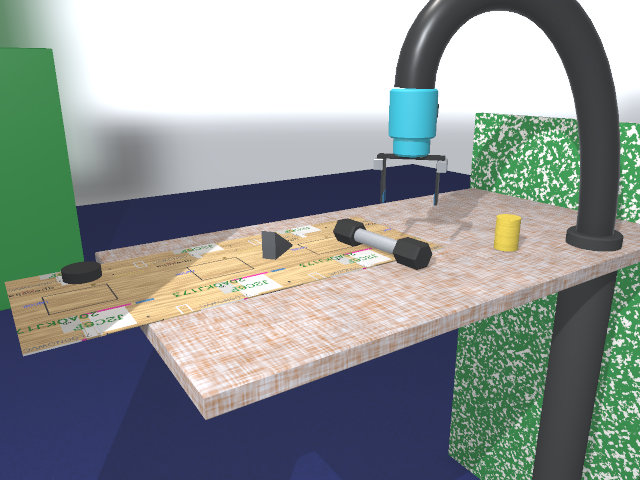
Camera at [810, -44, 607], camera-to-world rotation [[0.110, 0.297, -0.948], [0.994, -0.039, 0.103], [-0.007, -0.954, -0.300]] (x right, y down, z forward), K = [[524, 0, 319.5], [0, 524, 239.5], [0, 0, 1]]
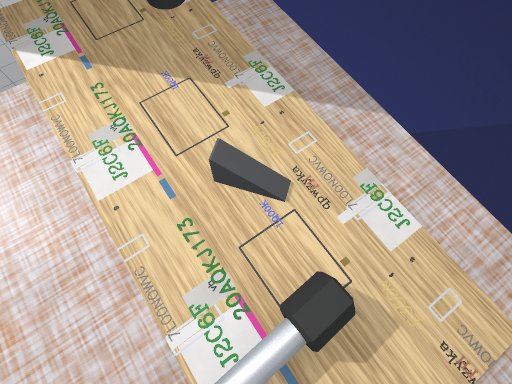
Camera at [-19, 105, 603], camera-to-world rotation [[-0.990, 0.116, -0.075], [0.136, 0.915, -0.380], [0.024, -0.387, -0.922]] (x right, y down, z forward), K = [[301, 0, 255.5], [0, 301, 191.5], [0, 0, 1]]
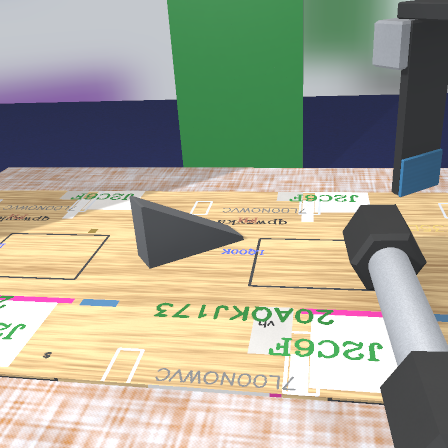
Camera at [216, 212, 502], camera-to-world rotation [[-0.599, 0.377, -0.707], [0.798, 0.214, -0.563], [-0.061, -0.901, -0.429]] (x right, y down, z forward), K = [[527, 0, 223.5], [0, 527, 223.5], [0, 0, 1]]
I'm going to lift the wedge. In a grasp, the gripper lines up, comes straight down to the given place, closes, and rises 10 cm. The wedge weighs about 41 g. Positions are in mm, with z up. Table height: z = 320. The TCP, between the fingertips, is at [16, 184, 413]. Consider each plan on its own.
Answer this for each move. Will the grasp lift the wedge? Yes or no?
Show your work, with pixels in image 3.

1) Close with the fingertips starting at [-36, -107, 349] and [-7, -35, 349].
Open fingertips: [106, 193] and [145, 226]
Their height above the table: 29 mm
Way in: a finger hits the wedge at [140, 203].
Answer: No

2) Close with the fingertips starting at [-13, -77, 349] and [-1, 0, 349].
Open fingertips: [110, 210] and [177, 240]
Their height above the table: 29 mm
Way in: clear.
The fingers overlap it by 17 mm from their tips.
Width at the pads: 26 mm
Once gripped, the pads press on it about 5° from head-on.
Weight: about 41 g
Center of mass: [175, 232], 22 mm horizontally from the middle of where it's gripped
The pads can hold that.
Answer: Yes

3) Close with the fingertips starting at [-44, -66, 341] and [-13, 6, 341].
Open fingertips: [151, 209] and [197, 247]
Their height above the table: 21 mm
Way in: clear.
The fingers overlap it by 19 mm from their tips.
Width at the pads: 23 mm
Once gripped, the pads press on it head-on.
Weight: about 41 g
Center of mass: [175, 232], 3 mm horizontally from the middle of where it's gripped
The pads can hold that.
Answer: Yes
